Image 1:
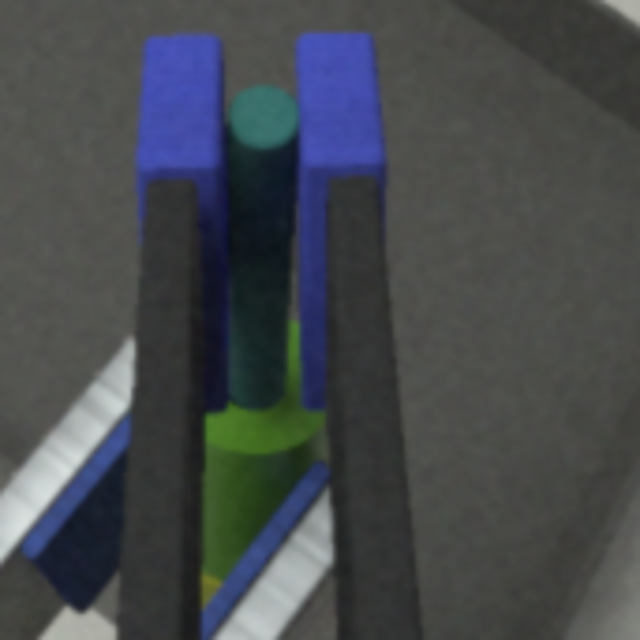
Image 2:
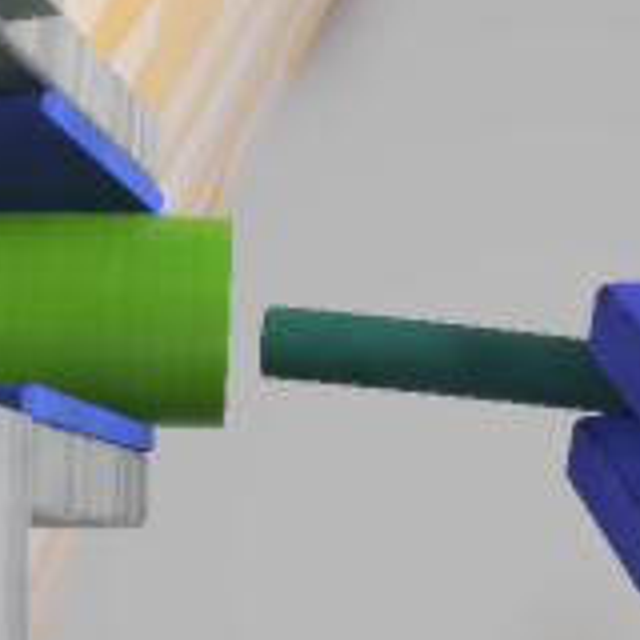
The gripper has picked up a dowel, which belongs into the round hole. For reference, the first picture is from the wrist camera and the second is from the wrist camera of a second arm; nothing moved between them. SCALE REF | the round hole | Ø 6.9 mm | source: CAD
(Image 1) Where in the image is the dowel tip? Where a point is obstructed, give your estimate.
(257,385)
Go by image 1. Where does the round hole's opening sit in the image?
(254,380)
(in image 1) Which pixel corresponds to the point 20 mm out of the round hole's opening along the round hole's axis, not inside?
(263,248)
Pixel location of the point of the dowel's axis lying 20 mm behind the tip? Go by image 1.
(260,288)
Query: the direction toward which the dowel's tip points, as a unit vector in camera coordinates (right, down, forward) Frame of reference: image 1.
[-0.03, 0.61, 0.79]
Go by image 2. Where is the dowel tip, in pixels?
(264,341)
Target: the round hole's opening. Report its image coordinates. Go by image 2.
(226,322)
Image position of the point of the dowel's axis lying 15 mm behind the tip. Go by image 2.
(463,361)
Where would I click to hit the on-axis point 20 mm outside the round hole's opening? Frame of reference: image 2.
(481,331)
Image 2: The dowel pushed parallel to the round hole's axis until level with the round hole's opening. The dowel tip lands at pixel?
(226,340)
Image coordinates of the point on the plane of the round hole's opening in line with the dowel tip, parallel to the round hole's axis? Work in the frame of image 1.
(256,402)
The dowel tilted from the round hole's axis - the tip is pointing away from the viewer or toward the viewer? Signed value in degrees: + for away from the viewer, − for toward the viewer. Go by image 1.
11.0
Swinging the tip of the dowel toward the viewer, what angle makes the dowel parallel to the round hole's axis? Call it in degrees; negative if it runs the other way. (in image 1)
11.0
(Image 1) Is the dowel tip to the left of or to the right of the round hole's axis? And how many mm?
0.3 mm right
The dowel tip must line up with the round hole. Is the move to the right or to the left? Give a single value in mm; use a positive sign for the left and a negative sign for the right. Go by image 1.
0.3
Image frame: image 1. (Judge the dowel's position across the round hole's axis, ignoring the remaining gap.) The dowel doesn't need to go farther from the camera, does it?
Yes, it does.
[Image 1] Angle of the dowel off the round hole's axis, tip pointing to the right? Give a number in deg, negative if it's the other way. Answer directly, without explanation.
1.1
